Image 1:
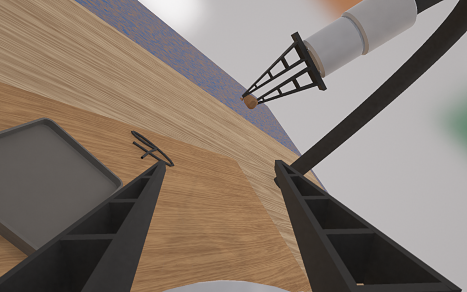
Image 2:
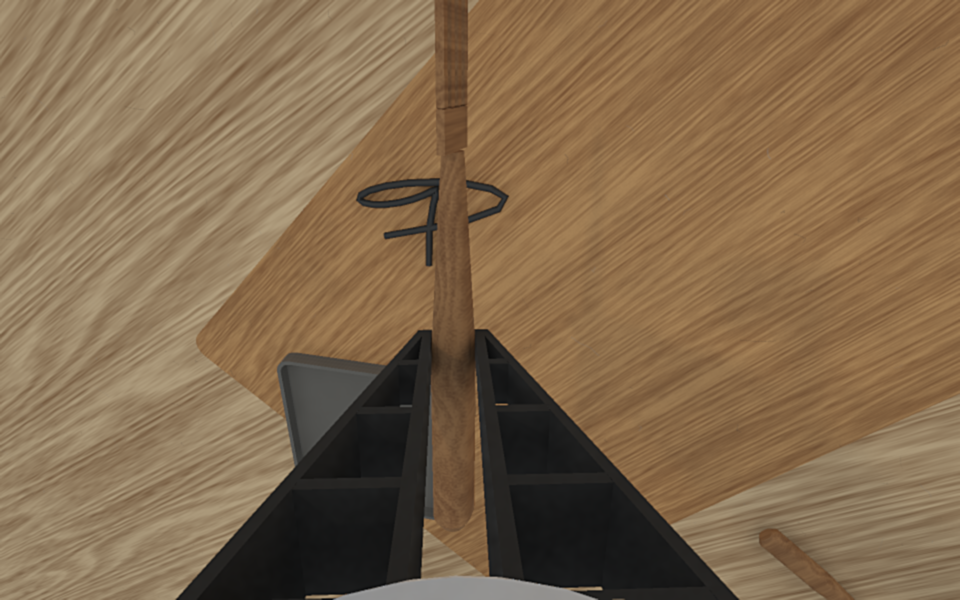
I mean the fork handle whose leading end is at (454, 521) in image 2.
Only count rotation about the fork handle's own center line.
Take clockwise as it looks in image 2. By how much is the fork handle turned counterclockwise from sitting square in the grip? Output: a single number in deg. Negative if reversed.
-17.4
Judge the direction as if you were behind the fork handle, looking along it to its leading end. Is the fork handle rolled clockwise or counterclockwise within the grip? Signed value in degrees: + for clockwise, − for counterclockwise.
17.4
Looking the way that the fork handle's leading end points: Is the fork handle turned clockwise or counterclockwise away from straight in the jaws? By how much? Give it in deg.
clockwise, 17.4°
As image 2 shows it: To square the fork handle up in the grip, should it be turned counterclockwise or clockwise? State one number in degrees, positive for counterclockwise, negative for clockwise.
17.4
